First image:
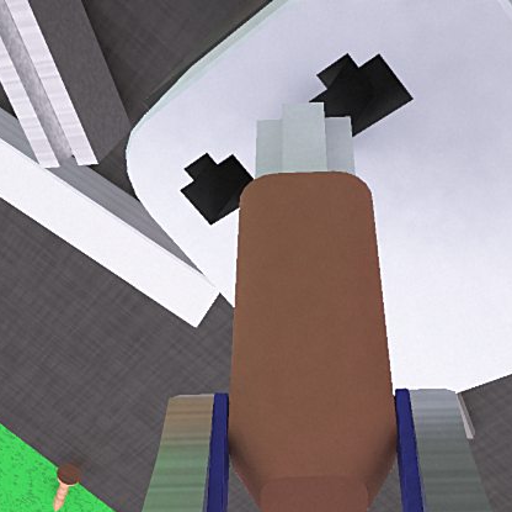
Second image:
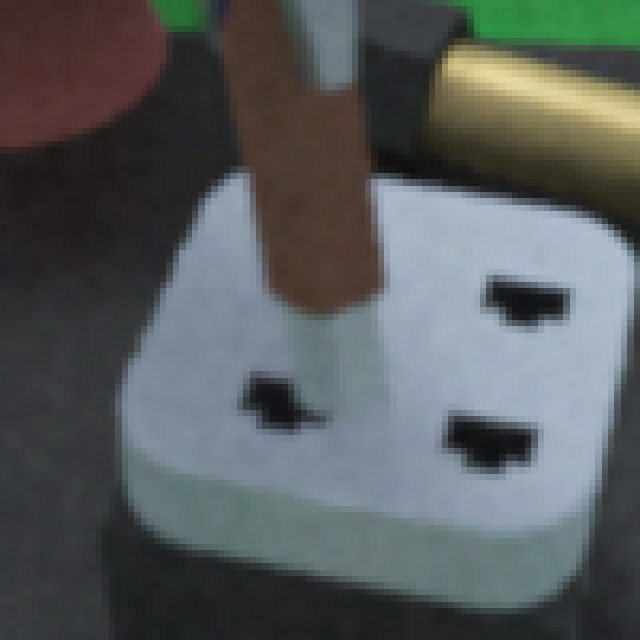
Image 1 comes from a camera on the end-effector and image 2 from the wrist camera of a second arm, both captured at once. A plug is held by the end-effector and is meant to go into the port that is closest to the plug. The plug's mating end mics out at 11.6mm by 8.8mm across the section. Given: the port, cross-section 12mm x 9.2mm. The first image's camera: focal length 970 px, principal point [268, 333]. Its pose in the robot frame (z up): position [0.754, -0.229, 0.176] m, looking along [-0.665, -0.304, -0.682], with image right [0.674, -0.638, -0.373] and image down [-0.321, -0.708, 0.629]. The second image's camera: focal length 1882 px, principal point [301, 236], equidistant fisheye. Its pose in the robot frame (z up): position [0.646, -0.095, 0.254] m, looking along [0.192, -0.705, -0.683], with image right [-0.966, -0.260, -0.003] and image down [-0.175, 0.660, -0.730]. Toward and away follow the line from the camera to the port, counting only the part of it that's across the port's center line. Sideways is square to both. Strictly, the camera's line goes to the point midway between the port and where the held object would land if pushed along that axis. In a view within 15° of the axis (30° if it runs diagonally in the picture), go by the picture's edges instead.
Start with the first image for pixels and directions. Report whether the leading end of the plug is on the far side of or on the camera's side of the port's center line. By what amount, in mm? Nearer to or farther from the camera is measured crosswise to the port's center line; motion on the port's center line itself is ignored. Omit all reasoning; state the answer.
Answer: far side, 7.1 mm

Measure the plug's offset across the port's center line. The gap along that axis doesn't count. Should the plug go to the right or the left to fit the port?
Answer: It should go to the right.

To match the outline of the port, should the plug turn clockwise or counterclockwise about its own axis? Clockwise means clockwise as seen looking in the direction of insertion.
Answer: counterclockwise

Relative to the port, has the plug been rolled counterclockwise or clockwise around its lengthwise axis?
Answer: clockwise

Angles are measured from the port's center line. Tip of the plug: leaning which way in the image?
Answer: Left

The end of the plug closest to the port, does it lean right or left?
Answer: It leans left.

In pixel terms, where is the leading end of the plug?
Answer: [304, 139]

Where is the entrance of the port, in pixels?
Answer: [359, 100]

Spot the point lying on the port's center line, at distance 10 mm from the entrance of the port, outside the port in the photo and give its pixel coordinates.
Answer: [333, 140]

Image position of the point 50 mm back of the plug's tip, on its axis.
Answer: [312, 455]

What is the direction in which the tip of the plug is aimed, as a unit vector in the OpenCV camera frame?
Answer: [0.01, -0.71, 0.71]

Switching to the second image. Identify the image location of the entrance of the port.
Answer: [287, 399]

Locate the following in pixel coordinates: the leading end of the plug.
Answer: [344, 395]

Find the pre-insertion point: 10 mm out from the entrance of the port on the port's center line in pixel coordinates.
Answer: [287, 346]

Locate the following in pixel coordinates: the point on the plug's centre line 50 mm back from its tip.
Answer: [282, 23]

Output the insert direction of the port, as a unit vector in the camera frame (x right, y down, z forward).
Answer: [0.00, 0.73, 0.68]

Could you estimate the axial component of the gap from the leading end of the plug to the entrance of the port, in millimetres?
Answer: 3.6 mm

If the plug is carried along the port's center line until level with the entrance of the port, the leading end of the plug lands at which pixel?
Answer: [344, 413]

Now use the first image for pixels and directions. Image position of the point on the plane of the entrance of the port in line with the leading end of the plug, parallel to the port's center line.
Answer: [313, 126]

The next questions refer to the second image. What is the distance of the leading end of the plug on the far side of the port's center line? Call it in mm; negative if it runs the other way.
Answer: -2.4

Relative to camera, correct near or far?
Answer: Far
